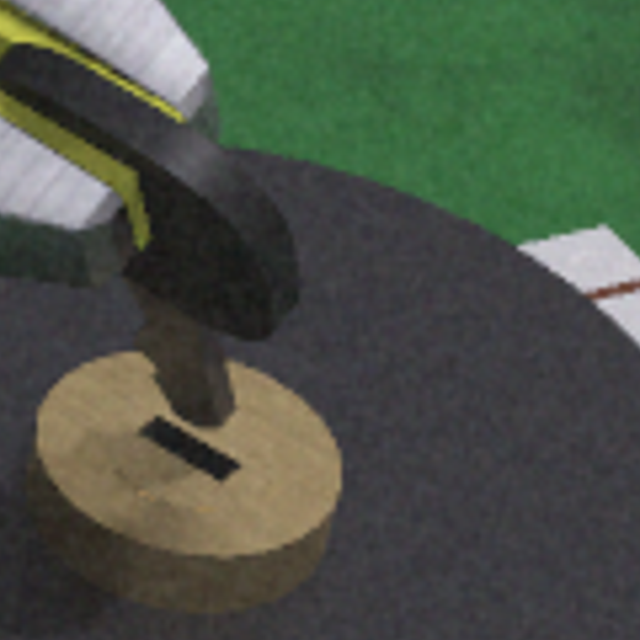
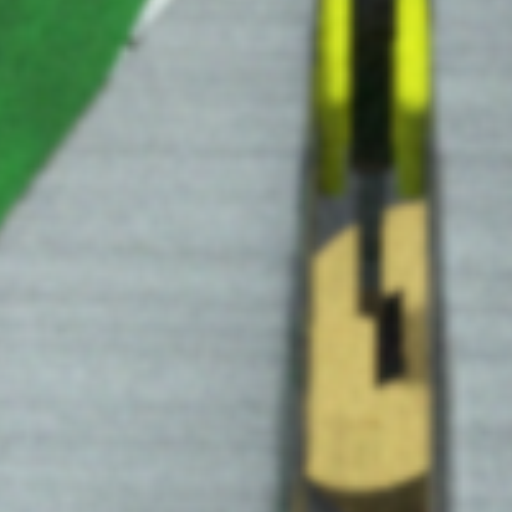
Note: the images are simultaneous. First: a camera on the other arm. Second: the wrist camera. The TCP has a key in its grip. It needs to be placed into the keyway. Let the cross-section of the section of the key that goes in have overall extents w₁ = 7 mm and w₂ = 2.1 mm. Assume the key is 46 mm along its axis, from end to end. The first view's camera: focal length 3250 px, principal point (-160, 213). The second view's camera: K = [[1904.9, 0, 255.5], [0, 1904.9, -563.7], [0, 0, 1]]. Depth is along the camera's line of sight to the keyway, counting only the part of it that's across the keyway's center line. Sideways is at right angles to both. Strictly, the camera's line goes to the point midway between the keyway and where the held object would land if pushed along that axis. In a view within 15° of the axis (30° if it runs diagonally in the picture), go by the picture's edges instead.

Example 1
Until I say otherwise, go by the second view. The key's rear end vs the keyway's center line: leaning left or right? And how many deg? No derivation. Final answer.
right, 26°
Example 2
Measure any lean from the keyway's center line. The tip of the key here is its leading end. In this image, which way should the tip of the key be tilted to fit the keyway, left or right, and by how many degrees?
Right, 26 degrees
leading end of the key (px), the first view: (193, 410)
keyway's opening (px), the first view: (189, 449)
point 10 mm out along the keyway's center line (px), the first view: (212, 346)
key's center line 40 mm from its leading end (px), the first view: (128, 158)
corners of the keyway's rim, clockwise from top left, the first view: (135, 432), (157, 415), (242, 465), (221, 483)
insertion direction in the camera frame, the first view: [-0.10, 0.79, 0.60]
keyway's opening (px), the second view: (389, 338)
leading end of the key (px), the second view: (370, 306)
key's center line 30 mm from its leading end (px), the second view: (373, 25)
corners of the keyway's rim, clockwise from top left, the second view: (372, 298), (403, 287), (406, 380), (374, 390)
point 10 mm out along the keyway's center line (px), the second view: (323, 268)
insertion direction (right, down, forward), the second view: [0.53, 0.73, 0.43]
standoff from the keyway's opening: 4.2 mm
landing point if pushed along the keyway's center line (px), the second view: (396, 335)
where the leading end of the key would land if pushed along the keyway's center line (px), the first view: (184, 453)
